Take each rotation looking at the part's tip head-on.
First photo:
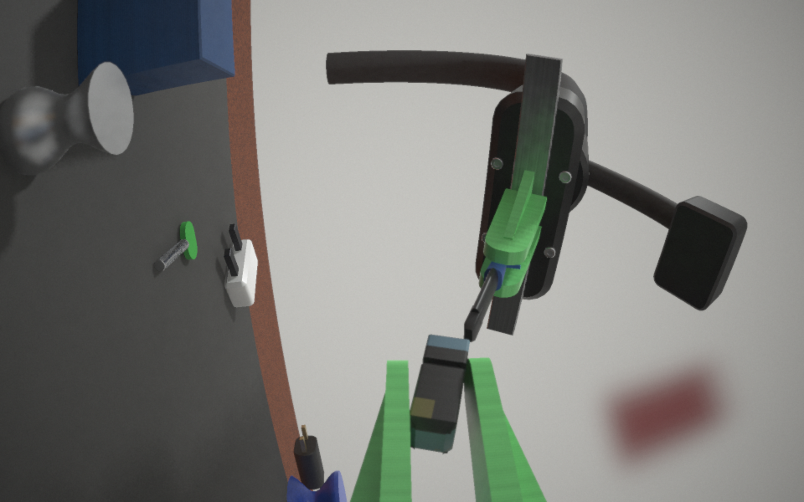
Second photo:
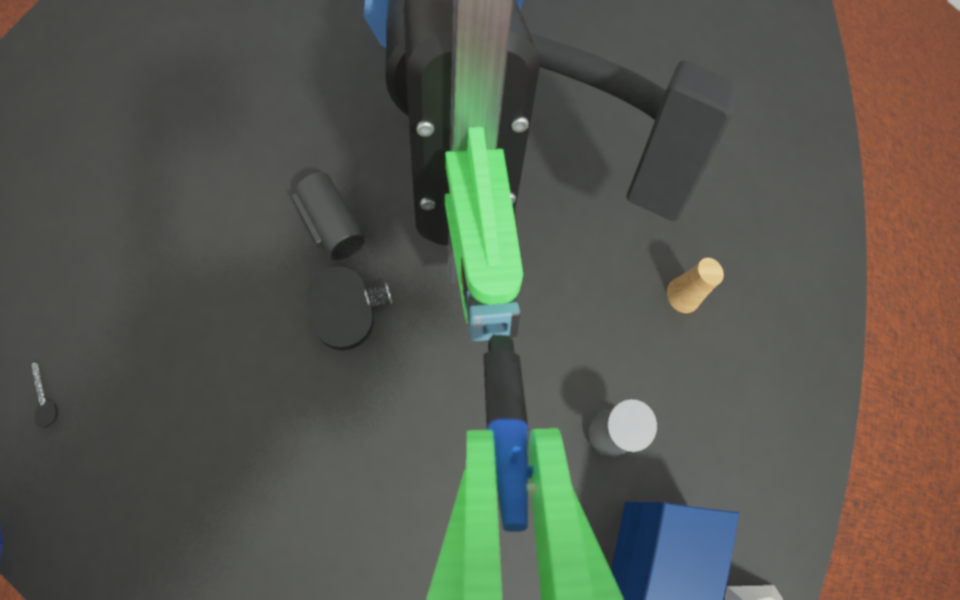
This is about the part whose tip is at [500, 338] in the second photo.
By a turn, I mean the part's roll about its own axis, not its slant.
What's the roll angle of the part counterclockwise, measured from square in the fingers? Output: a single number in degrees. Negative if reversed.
6
